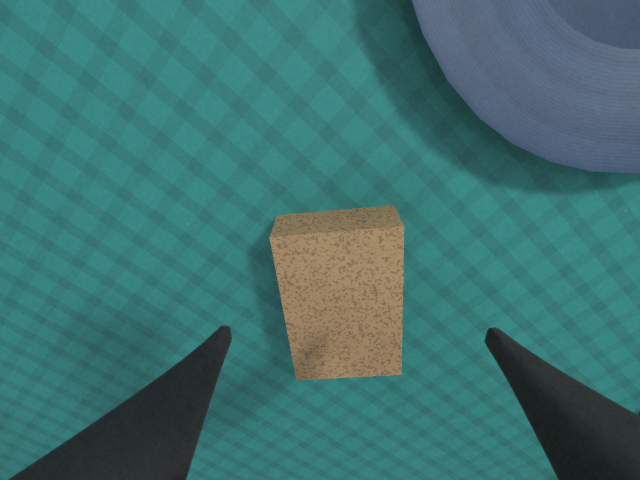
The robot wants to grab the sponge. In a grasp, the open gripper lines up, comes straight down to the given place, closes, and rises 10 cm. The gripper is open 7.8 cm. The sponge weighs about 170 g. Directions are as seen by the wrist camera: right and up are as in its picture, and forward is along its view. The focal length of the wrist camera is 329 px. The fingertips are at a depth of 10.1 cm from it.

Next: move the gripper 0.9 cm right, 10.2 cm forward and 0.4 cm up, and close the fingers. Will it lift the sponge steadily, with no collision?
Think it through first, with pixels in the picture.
Open fingertips: (290, 280) and (416, 280)
Their height above the table: 0.9 cm
Way in: a finger hits the sponge at (283, 296).
Answer: No.

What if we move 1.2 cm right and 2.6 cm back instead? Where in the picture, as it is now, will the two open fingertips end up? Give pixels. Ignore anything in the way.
(251, 365) and (596, 368)

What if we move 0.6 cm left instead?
(213, 334) and (468, 336)
